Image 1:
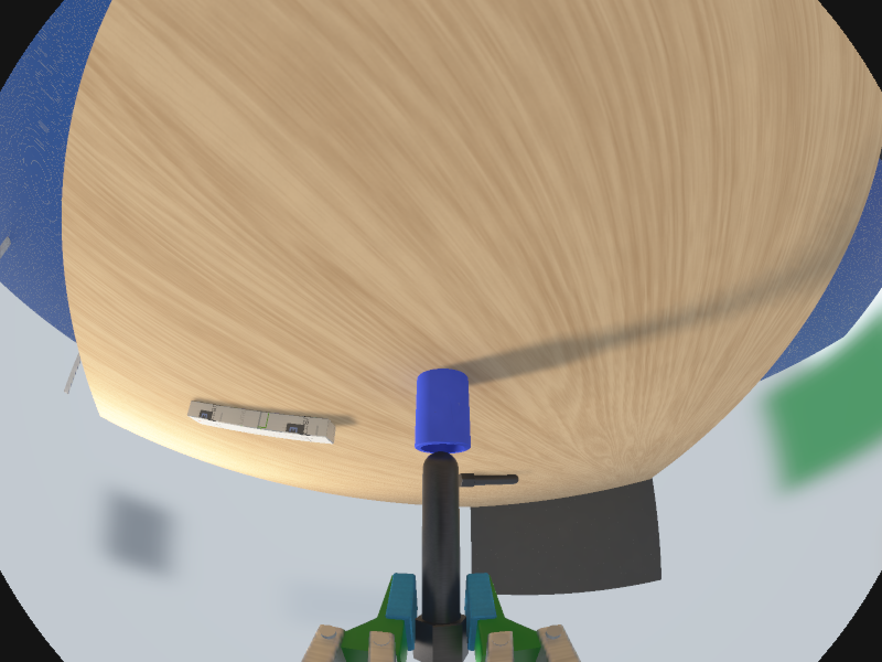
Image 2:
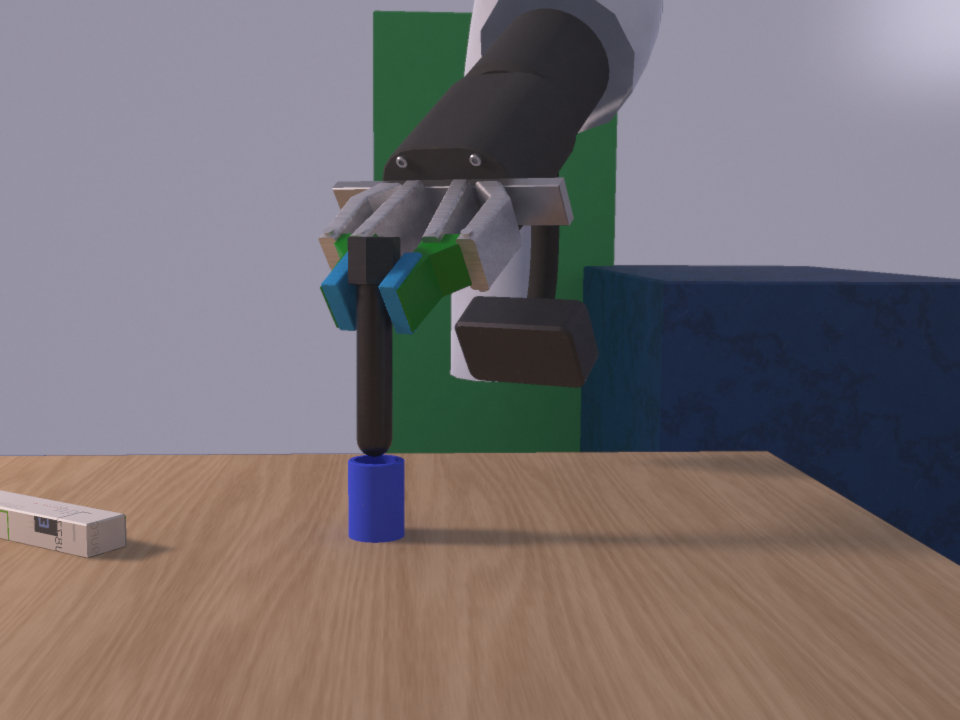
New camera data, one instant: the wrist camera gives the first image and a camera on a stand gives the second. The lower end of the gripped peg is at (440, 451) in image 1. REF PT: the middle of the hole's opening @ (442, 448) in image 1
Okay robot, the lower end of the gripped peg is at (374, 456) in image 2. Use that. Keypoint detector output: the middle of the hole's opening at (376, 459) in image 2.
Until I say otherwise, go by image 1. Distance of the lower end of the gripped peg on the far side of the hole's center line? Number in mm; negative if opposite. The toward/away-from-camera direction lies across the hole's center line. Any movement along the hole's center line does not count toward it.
0.1
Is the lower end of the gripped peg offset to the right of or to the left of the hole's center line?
Left
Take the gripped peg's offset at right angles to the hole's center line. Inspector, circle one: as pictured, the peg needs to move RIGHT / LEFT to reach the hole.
Right
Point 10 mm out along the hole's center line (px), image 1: (442, 474)
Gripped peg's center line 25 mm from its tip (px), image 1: (440, 517)
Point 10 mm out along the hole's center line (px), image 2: (376, 433)
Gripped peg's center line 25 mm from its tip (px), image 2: (374, 390)
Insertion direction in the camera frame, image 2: [-0.01, 0.99, 0.12]
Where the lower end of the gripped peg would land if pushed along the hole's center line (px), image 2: (374, 459)
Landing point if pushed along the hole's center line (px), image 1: (440, 448)
